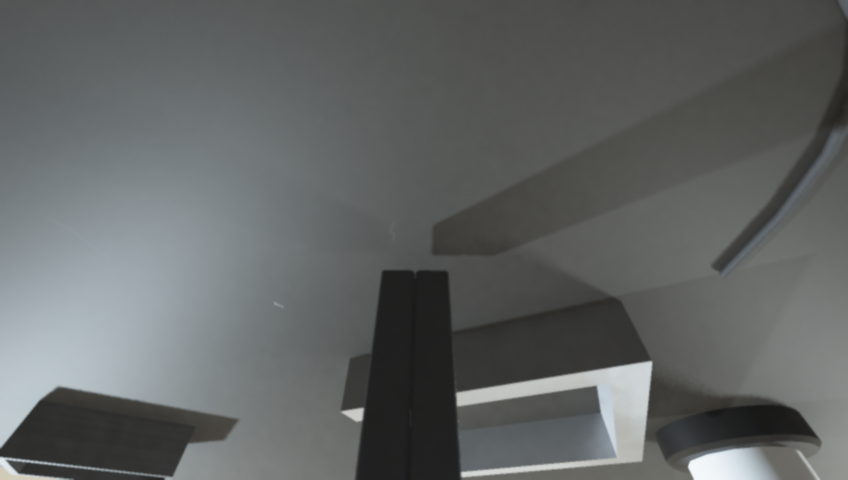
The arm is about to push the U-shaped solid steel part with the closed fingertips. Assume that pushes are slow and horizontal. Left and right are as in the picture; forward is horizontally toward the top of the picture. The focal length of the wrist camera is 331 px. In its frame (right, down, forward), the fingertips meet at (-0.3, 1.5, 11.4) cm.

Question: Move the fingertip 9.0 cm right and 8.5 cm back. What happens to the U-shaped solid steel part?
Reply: It slides, and turns clockwise by about 20° (seen from above).

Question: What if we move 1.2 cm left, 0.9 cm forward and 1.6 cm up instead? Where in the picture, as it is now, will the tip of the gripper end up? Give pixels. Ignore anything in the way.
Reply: (373, 306)

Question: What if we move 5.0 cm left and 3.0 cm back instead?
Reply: (295, 329)

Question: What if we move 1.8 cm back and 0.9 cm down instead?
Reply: (416, 294)

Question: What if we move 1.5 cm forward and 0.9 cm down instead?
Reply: (415, 234)
